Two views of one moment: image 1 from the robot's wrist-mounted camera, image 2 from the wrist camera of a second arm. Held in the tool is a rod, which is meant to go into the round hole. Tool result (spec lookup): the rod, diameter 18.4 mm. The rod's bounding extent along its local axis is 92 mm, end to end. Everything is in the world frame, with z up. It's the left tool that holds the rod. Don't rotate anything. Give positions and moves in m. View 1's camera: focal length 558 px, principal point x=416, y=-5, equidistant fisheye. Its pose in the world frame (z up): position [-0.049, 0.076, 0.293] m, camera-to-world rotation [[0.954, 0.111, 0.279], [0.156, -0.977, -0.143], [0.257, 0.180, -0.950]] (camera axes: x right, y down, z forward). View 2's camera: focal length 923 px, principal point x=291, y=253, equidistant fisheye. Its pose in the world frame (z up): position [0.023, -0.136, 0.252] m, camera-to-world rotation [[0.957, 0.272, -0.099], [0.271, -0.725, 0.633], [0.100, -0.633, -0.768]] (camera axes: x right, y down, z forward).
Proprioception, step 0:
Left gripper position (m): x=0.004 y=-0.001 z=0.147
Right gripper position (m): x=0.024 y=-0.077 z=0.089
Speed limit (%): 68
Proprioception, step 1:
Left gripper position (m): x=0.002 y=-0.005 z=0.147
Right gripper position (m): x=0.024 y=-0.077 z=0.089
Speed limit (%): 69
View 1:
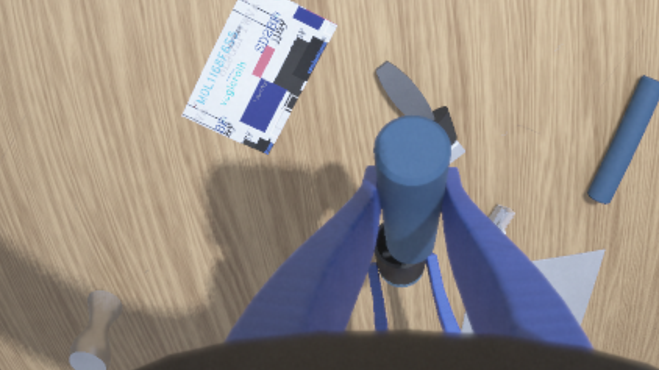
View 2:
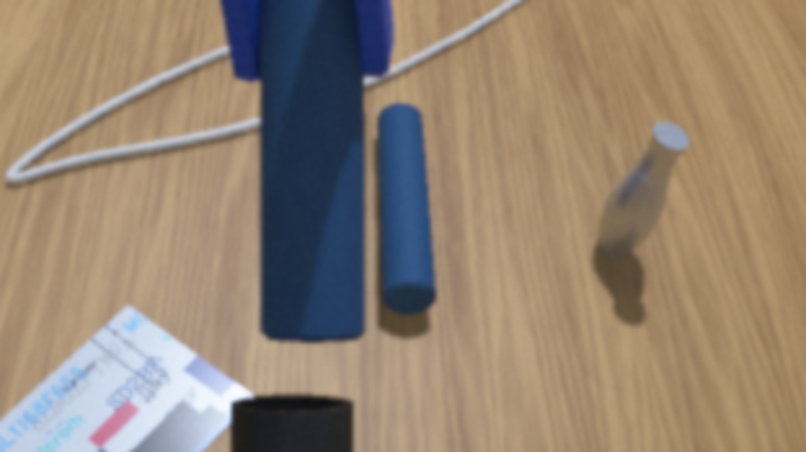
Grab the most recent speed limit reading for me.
69%
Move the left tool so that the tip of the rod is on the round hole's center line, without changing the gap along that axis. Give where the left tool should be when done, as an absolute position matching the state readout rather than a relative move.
x=-0.002 y=-0.004 z=0.144
